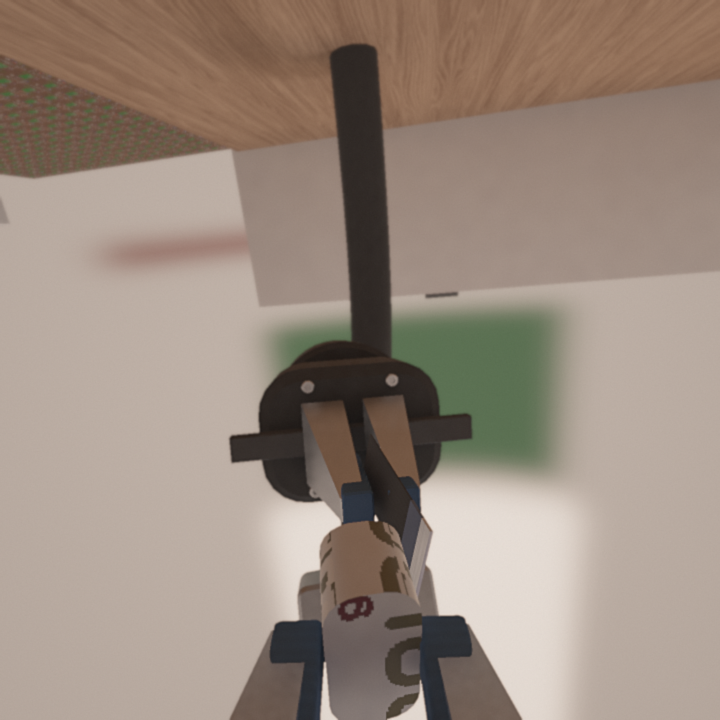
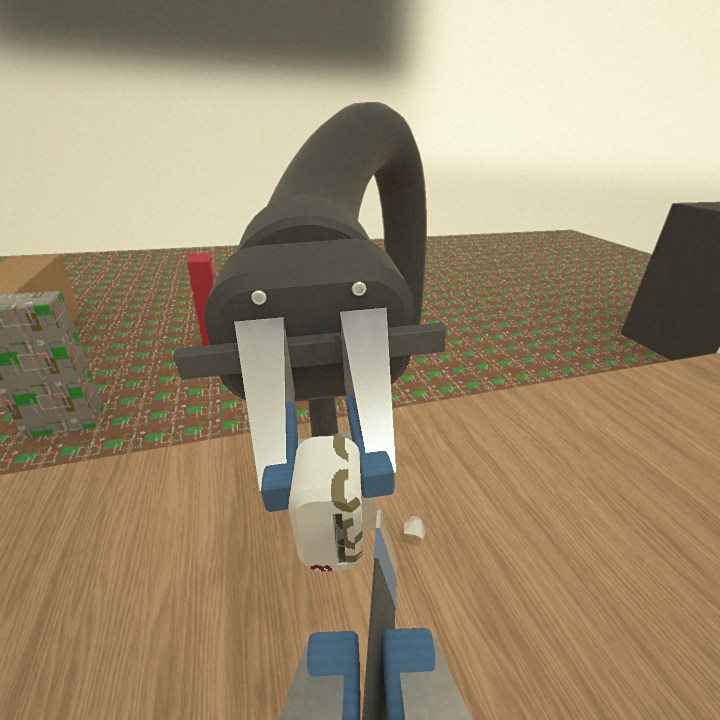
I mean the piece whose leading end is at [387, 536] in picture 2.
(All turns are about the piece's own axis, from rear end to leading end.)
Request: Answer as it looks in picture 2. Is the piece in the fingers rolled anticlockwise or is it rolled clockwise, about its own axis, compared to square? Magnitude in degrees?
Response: 12° anticlockwise
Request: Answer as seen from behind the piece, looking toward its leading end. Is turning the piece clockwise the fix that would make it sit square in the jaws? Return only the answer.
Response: Yes
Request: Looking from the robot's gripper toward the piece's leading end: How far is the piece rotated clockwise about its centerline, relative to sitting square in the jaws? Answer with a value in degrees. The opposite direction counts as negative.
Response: -12
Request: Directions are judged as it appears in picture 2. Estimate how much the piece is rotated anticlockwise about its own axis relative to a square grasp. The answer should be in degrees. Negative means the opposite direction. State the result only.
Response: 12
